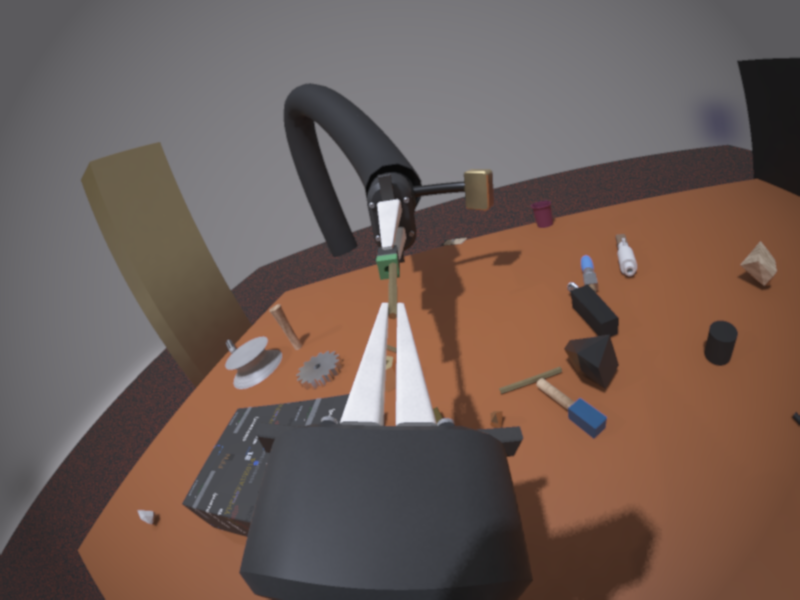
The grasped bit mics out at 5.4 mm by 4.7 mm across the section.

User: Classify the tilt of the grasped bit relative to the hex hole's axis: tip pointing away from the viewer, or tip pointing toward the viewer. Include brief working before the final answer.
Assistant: If it were straight, the grasped bit would be seen about 27° from end-on
It's seen about 30° from end-on
Its rear end leans 30 - 27 = 3° away from the viewer, so its tip points toward the viewer
Answer: Toward

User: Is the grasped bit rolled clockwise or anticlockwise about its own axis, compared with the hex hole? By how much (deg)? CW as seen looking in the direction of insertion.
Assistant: Can't tell exactly from this view: somewhere between 23° clockwise and 9° anticlockwise. I'd look again from closer, or from another side.

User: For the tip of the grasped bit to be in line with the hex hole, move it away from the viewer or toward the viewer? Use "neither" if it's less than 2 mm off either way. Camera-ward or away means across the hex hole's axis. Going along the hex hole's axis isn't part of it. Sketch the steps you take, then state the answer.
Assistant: Tip at (393, 265), hex hole at (388, 269)
Gap along the axis ≈ 2.0 mm
Pushed straight in, it lands at (393, 264)
Its miss has a component of 5.5 px toward the viewer
Scale that way ≈ 1.37 px/mm
Offset = 5.5 / 1.37 = 4.0 mm
Answer: Away

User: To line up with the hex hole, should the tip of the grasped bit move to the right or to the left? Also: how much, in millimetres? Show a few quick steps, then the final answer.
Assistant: Tip at (393, 265), hex hole at (388, 269)
Gap along the axis ≈ 2.0 mm
Pushed straight in, it lands at (393, 264)
Its miss has a component of 4.6 px to the right
Scale that way ≈ 1.54 px/mm
Offset = 4.6 / 1.54 = 3.0 mm
Answer: Left, 3.0 mm

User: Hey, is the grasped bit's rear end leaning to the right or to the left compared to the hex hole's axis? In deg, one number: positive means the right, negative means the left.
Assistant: 1
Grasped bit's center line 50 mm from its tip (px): (392, 314)
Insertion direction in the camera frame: [0.00, -0.54, 0.84]
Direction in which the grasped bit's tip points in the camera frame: [-0.01, -0.59, 0.81]
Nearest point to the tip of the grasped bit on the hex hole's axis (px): (388, 271)
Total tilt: 3°
